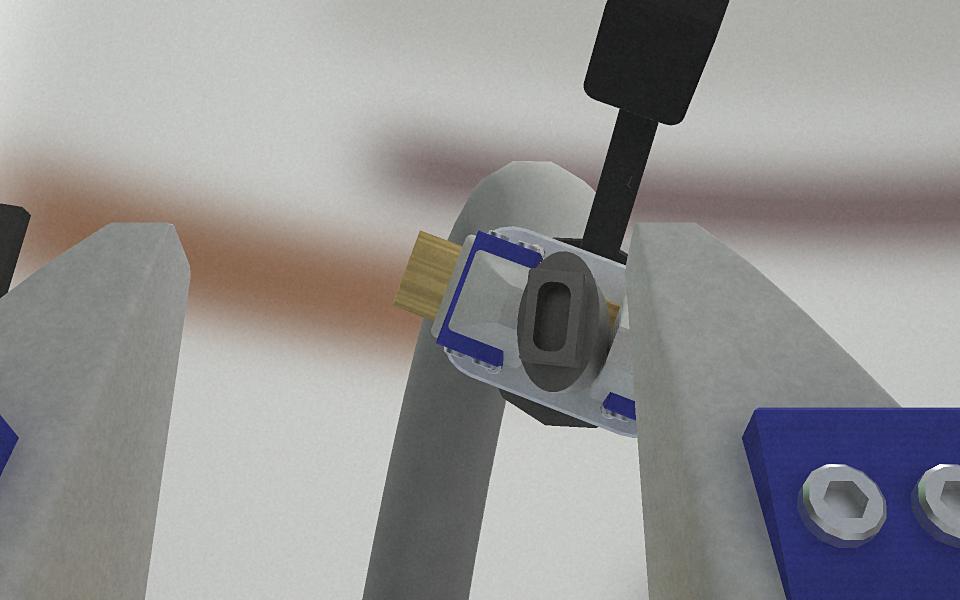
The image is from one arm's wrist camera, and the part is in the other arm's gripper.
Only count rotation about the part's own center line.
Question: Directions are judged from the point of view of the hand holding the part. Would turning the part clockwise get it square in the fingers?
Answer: No
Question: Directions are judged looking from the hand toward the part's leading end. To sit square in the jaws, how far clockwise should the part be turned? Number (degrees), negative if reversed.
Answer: -15
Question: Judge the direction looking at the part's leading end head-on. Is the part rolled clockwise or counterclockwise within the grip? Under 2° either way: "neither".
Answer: Counterclockwise
